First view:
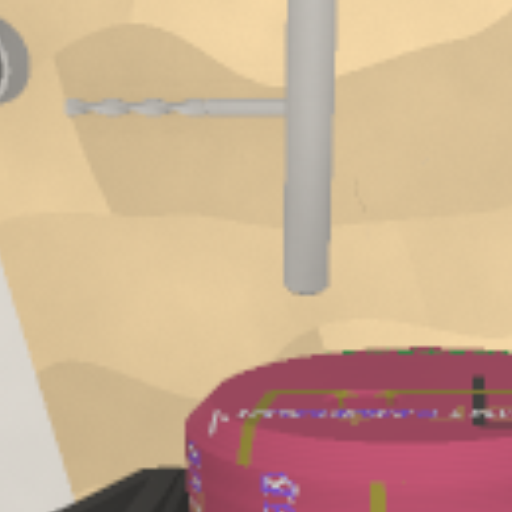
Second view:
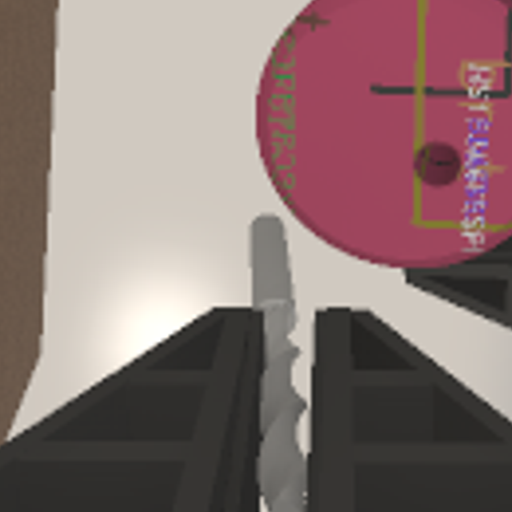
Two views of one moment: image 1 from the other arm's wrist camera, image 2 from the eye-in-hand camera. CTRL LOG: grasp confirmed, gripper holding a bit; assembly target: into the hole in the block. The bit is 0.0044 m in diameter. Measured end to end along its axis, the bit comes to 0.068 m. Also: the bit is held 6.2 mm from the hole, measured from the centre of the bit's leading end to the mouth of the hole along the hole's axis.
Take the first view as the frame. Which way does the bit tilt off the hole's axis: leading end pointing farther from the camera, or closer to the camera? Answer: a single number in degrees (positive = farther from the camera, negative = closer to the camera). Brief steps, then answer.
If it were straight, the bit would be seen about 82° from end-on
It's seen about 68° from end-on
Its rear end leans 82 - 68 = 14° closer to the camera, so its leading end points farther from the camera
=> 14

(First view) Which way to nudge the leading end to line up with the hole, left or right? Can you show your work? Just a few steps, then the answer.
Leading end at [305, 288], hole at [363, 398]
Gap along the axis ≈ 6.2 mm
Pushed straight in, it lands at [307, 349]
Its miss has a component of 53.5 px left
Scale that way ≈ 11.0 px/mm
Offset = 53.5 / 11.0 = 4.9 mm
=> right

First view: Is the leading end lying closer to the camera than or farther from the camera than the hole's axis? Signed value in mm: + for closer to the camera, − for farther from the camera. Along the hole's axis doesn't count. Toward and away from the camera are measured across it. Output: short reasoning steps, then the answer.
The first view: leading end at [305, 288], hole at [363, 398]
The second view: leading end at [267, 229], hole at [436, 166]
Let g be the gap along the axis, d the offset away from the first view's camera, and s the offset to the right in the first view
s ≈ -4.9 mm
In the first view it looks 11.1 mm out along the axis: 0.97 g + 0.24 d + 0.01 s = 11.1
In the second view it looks -19.0 mm across the axis (right is positive): -0.96 d - 0.29 s = -19.0
Solving: g = 6.2 mm, d = 21.3 mm
=> -21.3
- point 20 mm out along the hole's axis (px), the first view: [357, 152]
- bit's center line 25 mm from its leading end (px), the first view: [311, 29]
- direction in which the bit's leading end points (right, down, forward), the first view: [-0.08, 0.89, 0.44]
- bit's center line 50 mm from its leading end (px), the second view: [282, 406]
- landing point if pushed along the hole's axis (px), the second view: [277, 212]

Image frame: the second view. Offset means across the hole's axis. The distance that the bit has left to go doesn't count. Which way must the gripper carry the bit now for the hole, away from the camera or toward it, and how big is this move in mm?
Toward the camera, 14.1 mm.

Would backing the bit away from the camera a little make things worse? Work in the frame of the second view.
Yes

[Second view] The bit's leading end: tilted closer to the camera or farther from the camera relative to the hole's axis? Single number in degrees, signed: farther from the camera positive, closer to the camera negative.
9
